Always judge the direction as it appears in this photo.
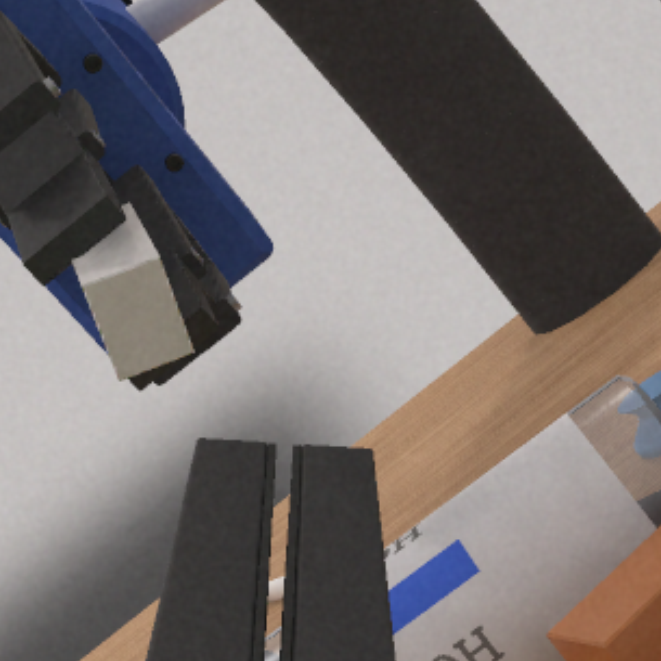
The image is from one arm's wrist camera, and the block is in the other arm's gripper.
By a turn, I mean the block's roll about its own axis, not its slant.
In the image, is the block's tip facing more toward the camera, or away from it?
toward

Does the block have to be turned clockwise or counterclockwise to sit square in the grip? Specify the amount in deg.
counterclockwise, 19.4°

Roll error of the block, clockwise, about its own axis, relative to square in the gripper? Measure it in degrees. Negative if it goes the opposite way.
+19.4
